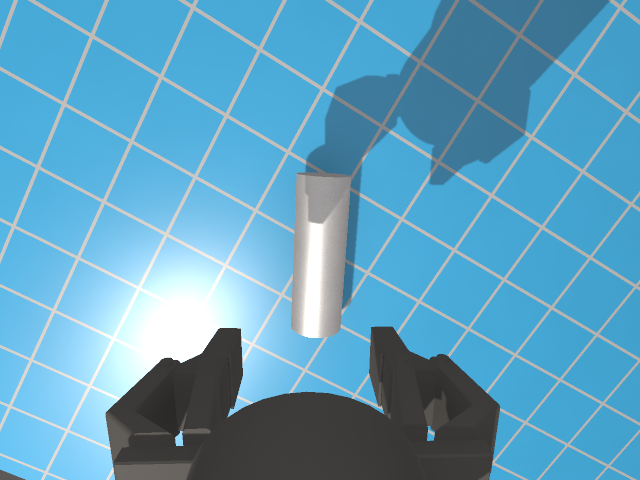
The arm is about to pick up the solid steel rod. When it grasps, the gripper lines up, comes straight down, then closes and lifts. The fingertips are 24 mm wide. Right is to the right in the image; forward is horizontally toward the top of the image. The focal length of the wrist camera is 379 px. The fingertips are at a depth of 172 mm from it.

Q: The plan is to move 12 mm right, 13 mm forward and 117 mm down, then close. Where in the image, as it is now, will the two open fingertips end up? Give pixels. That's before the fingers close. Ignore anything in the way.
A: (283, 253) and (361, 252)

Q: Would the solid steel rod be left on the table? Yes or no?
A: No

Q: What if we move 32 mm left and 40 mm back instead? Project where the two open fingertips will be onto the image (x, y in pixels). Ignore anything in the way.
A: (178, 429) and (300, 427)

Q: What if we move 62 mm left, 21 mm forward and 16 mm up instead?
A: (72, 328) and (221, 327)

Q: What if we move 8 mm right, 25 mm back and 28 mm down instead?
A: (268, 365) and (375, 364)

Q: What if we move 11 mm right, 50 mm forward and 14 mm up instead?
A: (257, 254) and (407, 253)

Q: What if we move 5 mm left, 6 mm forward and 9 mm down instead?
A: (232, 330) and (355, 329)

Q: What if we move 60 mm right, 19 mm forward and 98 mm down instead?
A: (350, 251) and (433, 251)

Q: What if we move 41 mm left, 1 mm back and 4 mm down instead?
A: (154, 350) and (281, 349)
